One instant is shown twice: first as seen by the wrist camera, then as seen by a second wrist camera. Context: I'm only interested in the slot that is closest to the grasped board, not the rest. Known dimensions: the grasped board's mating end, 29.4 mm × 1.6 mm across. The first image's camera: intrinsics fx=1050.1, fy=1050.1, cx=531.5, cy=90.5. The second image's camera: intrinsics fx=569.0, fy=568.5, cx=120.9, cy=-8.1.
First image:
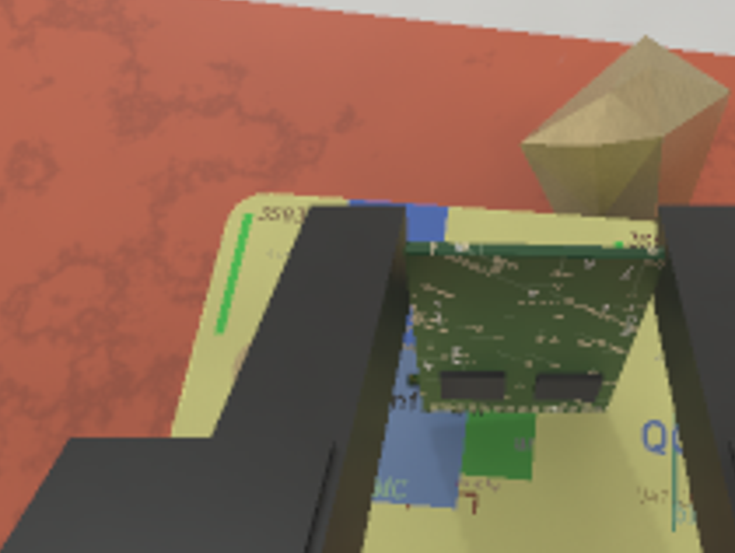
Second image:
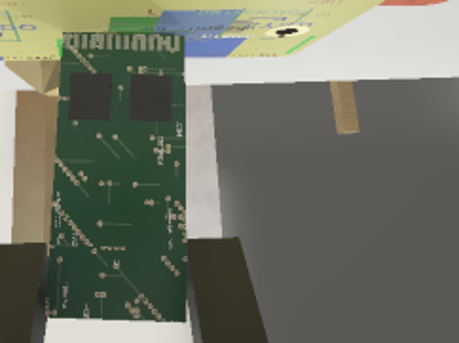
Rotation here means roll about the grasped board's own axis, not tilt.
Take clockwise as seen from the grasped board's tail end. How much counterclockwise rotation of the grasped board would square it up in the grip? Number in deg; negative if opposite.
0
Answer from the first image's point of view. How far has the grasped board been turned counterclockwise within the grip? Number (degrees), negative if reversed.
0
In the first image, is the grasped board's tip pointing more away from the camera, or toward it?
away
